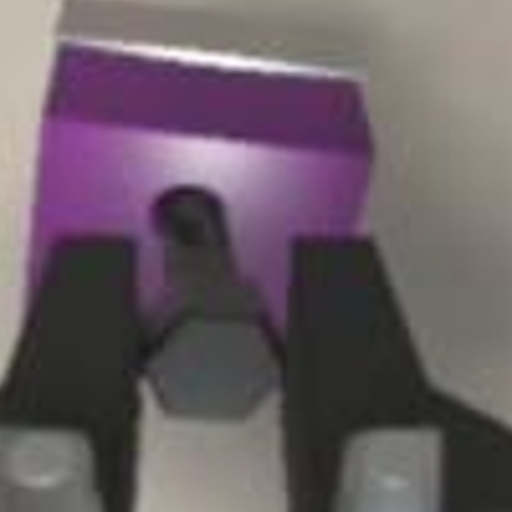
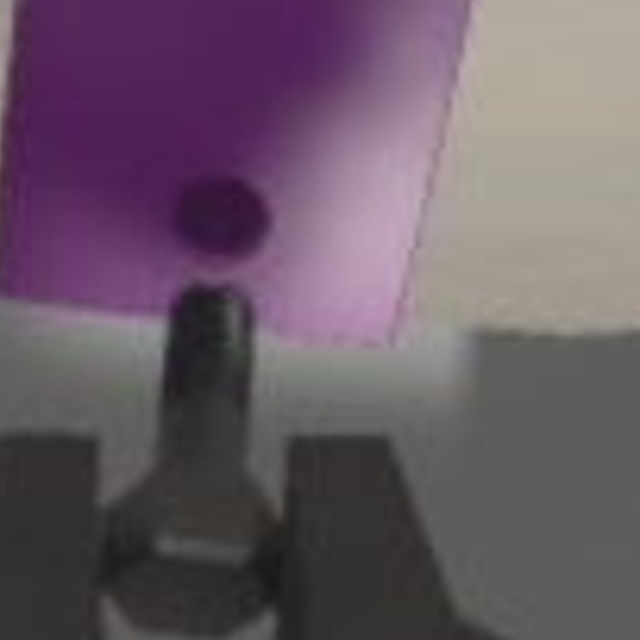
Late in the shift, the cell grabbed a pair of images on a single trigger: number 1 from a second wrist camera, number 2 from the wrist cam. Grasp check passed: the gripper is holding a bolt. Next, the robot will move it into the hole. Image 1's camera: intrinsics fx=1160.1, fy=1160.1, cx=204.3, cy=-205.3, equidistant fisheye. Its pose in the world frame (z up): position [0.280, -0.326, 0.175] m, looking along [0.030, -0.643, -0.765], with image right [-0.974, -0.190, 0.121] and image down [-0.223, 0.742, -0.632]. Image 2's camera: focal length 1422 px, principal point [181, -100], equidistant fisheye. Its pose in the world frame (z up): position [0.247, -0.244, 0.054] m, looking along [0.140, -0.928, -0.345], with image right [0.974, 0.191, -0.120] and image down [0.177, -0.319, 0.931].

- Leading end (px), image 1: [193, 223]
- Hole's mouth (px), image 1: [187, 215]
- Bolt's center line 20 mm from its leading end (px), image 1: [205, 305]
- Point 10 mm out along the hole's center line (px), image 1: [186, 264]
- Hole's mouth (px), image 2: [219, 222]
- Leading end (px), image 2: [212, 310]
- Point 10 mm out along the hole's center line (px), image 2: [221, 273]
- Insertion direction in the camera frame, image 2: [0.00, -0.25, 0.97]
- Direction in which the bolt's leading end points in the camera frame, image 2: [0.07, -0.44, 0.90]
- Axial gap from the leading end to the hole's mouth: 8 mm
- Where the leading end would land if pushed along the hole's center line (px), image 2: [210, 267]
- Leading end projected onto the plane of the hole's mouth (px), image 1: [193, 183]
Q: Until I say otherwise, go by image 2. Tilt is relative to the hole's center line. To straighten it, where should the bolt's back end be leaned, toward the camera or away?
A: It should be leaned toward the camera.
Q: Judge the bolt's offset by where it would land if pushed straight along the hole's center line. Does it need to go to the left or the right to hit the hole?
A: right
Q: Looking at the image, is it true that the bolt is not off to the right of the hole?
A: Yes
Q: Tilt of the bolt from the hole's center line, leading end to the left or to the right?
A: Right
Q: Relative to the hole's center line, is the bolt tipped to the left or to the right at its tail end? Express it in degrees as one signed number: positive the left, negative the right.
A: 4
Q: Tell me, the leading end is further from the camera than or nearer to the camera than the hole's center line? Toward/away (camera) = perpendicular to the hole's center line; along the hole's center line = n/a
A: Further
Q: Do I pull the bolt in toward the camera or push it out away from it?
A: Pull it in toward the camera, 5 mm.
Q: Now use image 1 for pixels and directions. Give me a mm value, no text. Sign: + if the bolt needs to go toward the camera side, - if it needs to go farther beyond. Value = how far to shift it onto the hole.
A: -5
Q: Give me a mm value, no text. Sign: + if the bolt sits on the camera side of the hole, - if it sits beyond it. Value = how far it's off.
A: 5
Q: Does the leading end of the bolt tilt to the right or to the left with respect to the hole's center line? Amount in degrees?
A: 4 degrees left
